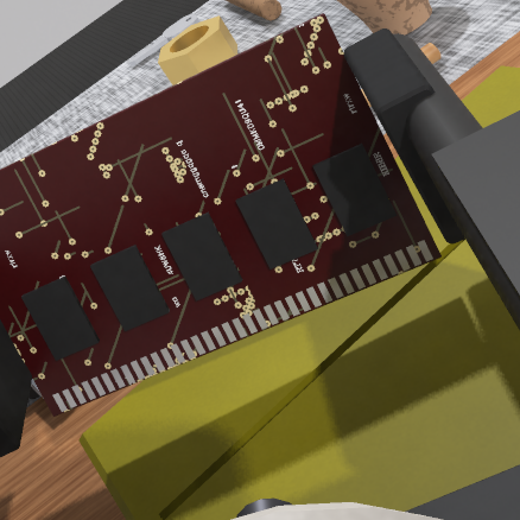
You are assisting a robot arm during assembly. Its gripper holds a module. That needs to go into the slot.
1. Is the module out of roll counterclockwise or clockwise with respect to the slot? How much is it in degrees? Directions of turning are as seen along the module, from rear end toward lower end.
clockwise, 27°
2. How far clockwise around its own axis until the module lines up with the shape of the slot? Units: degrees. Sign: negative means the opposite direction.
-27
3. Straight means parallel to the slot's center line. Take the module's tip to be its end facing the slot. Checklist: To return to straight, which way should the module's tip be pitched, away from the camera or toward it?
The tip should be pitched 11° away from the camera.
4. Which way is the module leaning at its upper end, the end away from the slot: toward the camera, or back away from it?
Back away from it
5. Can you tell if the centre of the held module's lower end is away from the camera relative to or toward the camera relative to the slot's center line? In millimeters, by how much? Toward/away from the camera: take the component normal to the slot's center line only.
away, 6.8 mm
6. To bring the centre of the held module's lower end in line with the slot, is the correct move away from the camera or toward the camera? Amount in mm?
toward, 6.8 mm
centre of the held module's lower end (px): (238, 339)
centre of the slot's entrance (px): (328, 361)
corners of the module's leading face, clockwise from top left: (63, 409), (431, 257), (433, 261), (61, 414)
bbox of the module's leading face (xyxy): [61, 257, 433, 414]
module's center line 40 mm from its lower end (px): (134, 137)
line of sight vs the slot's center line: 52°
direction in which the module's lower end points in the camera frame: [0.45, 0.89, 0.11]
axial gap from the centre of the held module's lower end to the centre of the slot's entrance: 9.2 mm
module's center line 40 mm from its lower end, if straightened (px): (114, 163)
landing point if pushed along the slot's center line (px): (265, 376)
